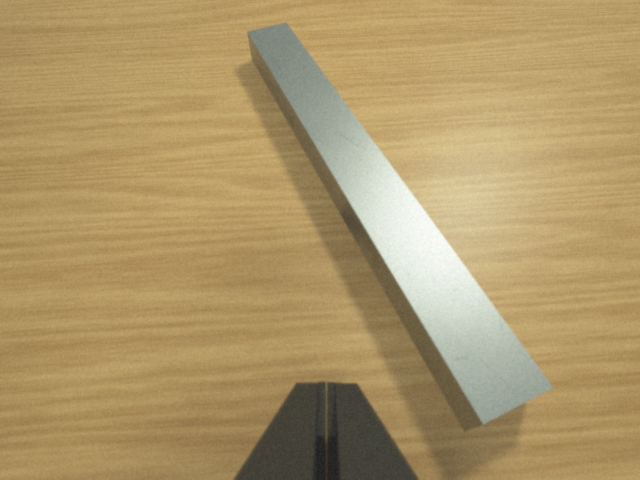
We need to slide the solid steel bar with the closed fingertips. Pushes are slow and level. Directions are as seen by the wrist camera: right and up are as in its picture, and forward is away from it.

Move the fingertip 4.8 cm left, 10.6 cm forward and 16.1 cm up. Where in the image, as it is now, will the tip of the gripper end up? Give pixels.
[234, 20]

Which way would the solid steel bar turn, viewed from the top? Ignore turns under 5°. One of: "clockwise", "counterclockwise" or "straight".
straight

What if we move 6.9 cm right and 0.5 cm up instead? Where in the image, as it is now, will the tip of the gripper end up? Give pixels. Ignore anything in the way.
[596, 387]
